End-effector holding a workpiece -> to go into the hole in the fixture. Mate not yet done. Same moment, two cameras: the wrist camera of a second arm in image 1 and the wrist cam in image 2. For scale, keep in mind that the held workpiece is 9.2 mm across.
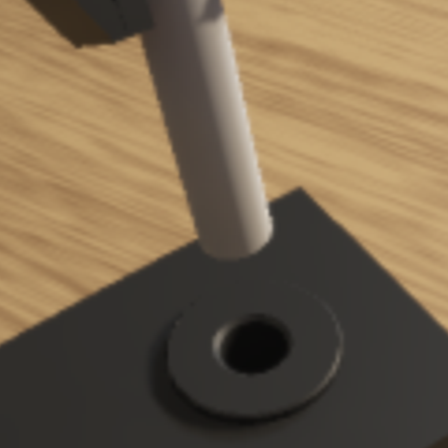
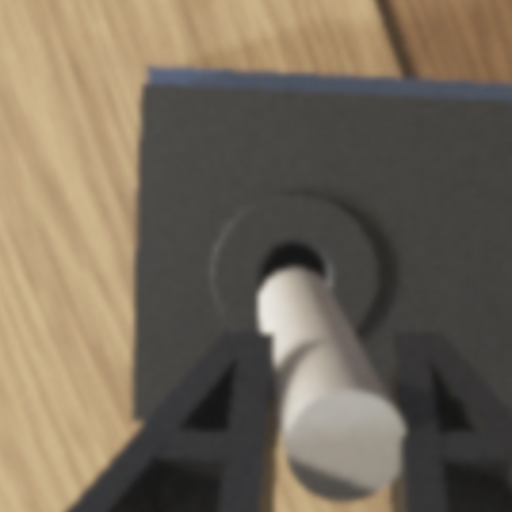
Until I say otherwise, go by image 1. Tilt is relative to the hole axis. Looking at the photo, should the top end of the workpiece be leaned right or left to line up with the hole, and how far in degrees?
Right, 4°
